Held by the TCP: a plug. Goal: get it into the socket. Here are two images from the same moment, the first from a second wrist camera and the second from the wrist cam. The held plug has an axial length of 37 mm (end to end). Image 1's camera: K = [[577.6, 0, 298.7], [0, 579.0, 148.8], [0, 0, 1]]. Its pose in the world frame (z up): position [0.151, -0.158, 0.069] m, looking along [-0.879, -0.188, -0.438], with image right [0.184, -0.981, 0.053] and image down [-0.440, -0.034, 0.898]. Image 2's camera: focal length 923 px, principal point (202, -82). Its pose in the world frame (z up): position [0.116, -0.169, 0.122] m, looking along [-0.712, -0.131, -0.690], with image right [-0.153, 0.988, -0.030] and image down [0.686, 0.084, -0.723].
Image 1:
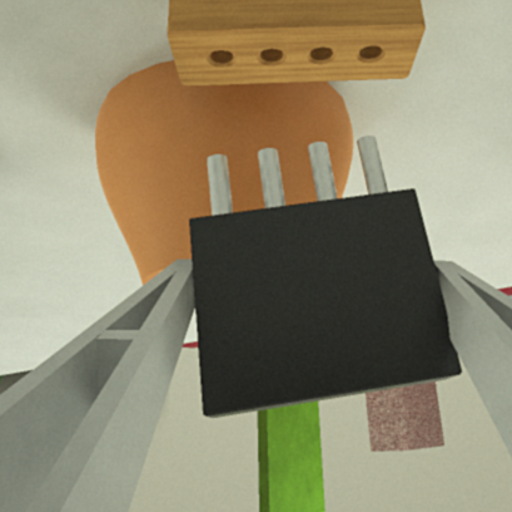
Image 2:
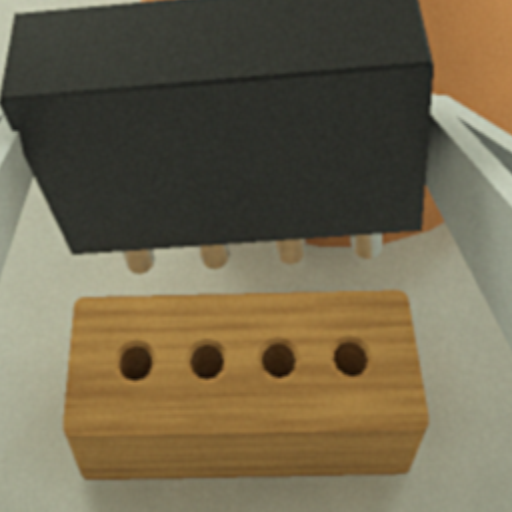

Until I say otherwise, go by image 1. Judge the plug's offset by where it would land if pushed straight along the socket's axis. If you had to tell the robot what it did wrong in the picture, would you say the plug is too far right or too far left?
I'd say it's too far left.
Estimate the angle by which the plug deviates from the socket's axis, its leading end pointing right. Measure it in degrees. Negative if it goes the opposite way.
-6
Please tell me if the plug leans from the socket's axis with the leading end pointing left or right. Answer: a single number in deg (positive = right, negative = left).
-6
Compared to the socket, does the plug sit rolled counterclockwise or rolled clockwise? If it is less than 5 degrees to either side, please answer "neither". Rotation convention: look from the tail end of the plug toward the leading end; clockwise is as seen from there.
neither
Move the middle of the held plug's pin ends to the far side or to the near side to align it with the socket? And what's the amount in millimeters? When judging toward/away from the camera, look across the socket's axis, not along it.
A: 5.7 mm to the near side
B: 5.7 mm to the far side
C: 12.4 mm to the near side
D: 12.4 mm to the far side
A
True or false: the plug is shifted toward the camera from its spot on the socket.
False
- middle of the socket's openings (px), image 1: (296, 56)
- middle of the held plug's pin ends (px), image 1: (292, 149)
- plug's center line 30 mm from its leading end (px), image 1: (324, 345)
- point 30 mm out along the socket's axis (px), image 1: (307, 237)
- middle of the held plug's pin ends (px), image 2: (252, 252)
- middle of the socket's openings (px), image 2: (242, 359)
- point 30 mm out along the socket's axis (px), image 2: (243, 228)
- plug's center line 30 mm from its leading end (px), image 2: (220, 85)
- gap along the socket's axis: 13.6 mm
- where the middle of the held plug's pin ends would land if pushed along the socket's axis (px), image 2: (251, 307)
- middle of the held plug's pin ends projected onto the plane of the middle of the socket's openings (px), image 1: (288, 76)
